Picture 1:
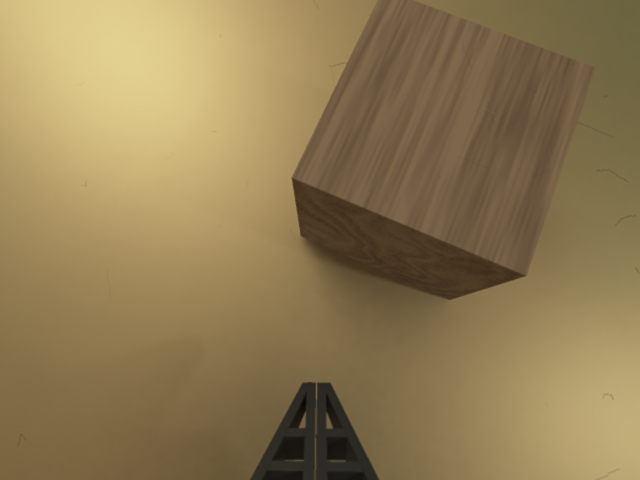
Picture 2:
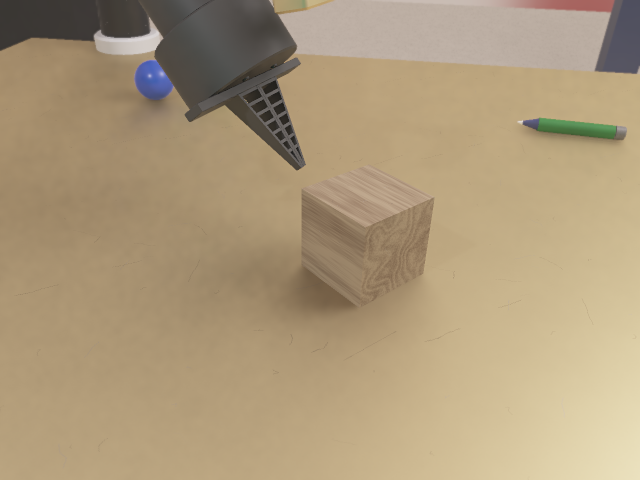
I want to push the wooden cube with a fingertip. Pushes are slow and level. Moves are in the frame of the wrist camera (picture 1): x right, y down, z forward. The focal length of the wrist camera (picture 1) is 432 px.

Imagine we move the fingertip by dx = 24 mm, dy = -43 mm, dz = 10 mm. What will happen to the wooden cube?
It slides along with almost no turn.

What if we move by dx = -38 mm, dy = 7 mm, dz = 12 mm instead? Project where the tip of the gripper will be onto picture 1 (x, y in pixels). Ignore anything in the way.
[168, 401]

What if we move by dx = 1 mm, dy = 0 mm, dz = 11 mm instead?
[319, 374]

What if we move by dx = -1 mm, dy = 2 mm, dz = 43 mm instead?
[314, 349]
